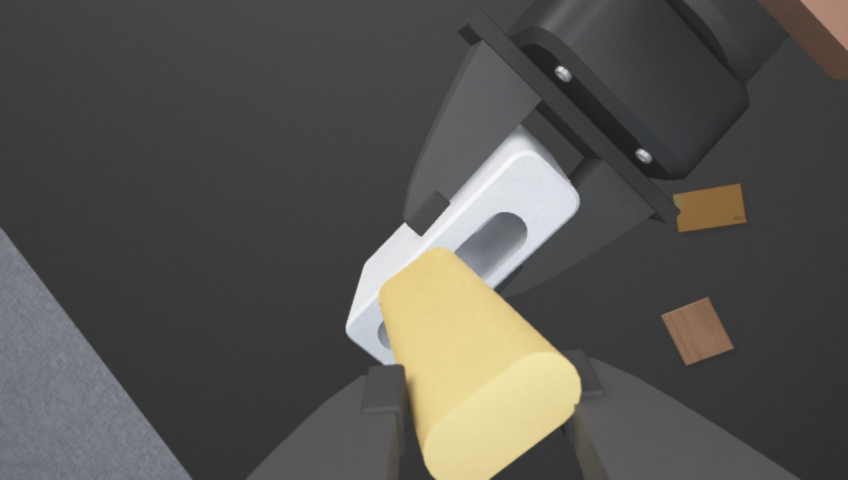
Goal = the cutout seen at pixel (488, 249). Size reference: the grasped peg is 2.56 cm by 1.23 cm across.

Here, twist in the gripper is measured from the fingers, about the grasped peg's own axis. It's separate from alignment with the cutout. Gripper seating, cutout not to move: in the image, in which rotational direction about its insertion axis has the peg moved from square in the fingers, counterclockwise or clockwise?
Counterclockwise
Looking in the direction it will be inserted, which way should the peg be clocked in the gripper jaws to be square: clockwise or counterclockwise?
Clockwise
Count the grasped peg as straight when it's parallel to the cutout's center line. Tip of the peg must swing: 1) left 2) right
2
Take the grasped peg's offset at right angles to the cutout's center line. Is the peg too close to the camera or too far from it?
Too far
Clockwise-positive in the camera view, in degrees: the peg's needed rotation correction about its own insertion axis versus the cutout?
-13°
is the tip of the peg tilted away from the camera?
yes
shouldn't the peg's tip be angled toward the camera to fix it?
yes
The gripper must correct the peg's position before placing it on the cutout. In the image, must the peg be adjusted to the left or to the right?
To the right
